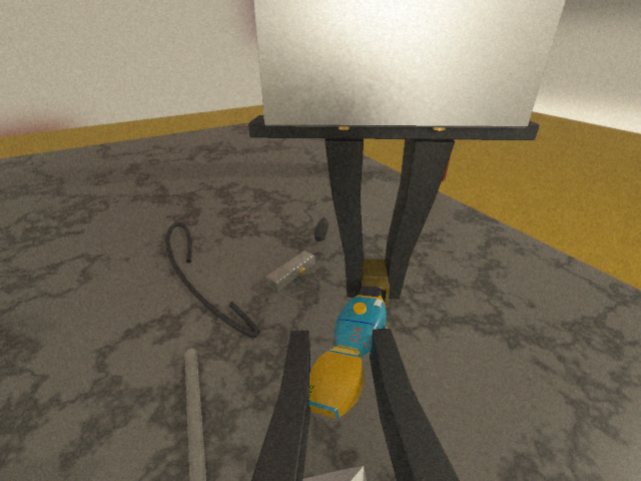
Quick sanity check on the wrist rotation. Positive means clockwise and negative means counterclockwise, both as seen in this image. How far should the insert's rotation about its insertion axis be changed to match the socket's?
12°
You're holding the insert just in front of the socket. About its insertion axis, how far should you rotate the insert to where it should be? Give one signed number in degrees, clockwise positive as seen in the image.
+12°
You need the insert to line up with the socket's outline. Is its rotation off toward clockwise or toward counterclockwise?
It's off toward counterclockwise.
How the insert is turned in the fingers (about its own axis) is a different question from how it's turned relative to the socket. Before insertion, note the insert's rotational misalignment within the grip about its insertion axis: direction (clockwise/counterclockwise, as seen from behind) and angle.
Counterclockwise, 11°
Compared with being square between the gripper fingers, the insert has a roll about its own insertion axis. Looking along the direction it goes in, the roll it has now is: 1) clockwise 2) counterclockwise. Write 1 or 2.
2
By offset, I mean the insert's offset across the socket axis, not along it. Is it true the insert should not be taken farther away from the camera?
No
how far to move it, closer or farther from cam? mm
farther, 5 mm
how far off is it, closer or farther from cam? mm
closer, 5 mm
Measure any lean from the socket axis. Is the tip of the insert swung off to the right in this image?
Yes.
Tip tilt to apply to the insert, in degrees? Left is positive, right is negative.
+19°
